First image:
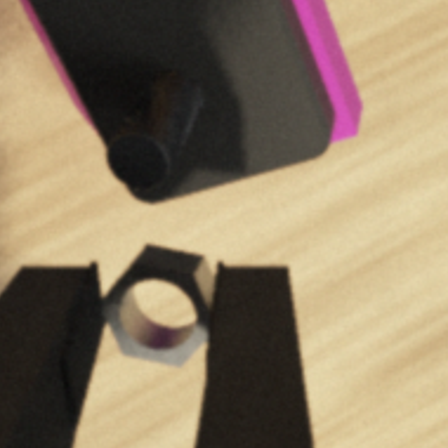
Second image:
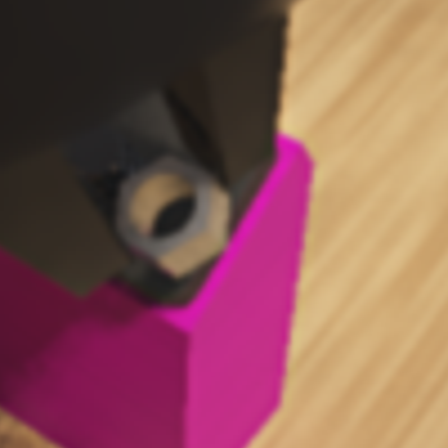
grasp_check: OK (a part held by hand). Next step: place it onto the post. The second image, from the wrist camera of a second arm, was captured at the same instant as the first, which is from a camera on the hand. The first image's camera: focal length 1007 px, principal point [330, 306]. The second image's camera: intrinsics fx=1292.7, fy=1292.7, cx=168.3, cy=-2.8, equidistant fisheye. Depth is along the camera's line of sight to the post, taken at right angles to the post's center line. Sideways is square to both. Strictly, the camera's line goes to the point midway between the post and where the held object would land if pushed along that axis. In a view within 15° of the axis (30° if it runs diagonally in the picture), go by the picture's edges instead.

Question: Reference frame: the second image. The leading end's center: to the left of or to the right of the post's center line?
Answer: right
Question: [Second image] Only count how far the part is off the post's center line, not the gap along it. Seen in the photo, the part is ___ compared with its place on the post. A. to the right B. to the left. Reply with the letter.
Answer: A
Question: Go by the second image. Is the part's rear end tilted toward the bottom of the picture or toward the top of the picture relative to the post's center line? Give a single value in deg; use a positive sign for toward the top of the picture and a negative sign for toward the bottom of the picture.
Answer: 9
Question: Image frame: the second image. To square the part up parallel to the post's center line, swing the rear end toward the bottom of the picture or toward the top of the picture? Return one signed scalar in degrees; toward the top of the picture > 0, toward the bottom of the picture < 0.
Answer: -9
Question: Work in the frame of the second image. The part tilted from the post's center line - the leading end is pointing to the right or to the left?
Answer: right
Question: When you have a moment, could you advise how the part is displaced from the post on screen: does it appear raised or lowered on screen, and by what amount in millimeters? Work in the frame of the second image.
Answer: Lowered, 9 mm
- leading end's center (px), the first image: [170, 293]
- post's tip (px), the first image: [137, 162]
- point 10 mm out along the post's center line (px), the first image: [104, 218]
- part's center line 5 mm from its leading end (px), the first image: [157, 315]
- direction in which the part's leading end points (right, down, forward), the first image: [0.08, -0.42, 0.91]
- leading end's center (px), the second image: [182, 226]
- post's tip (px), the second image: [96, 150]
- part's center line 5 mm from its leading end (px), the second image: [164, 206]
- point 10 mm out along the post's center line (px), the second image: [61, 118]
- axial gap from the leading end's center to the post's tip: 0.1 cm
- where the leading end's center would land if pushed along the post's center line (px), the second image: [185, 229]
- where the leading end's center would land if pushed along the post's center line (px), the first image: [172, 287]
